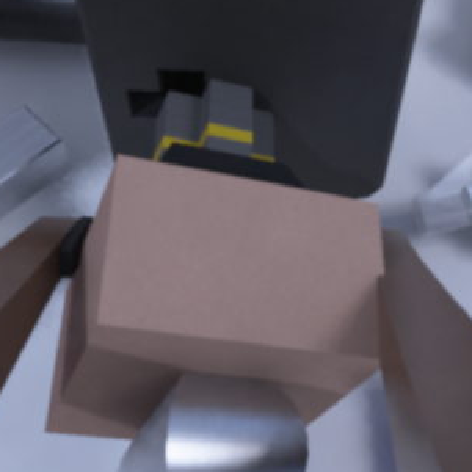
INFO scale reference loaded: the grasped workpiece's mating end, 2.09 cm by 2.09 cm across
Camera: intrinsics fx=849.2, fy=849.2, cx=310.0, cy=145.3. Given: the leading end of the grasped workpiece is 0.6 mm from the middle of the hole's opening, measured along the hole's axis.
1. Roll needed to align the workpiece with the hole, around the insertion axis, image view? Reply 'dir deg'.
ccw 19.1
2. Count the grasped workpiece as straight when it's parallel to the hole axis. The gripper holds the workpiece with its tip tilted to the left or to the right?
The tip is tilted to the left.
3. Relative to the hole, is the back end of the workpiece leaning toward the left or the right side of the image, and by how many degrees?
Toward the right side, 2.4 degrees
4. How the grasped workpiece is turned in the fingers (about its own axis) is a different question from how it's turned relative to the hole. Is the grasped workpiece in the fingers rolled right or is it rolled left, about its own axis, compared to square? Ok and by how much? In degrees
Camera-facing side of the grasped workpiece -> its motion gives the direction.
Right, 19.1°
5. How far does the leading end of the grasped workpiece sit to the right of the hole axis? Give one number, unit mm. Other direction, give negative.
+6
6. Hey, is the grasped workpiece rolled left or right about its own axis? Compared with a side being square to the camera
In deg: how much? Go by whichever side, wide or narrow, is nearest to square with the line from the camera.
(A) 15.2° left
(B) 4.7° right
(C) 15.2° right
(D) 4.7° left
C
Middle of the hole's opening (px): (185, 106)
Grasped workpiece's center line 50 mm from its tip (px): (204, 363)
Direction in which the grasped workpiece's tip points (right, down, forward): [-0.03, -0.82, 0.57]
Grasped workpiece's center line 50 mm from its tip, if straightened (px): (191, 361)
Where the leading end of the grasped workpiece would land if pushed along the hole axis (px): (215, 111)
